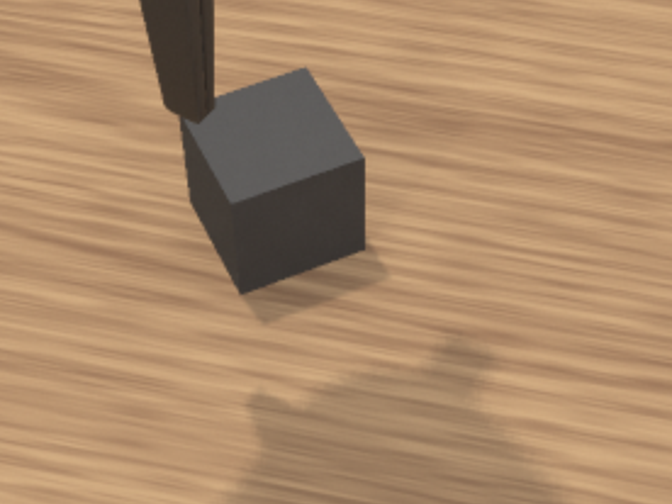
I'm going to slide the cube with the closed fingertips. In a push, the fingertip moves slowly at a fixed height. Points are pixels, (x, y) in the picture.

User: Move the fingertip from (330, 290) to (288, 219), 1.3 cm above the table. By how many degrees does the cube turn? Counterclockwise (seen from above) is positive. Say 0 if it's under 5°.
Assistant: 0

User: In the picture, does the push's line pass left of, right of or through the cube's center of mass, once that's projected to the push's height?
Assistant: Through it

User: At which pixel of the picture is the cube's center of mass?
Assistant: (273, 180)

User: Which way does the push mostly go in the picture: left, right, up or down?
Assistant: up
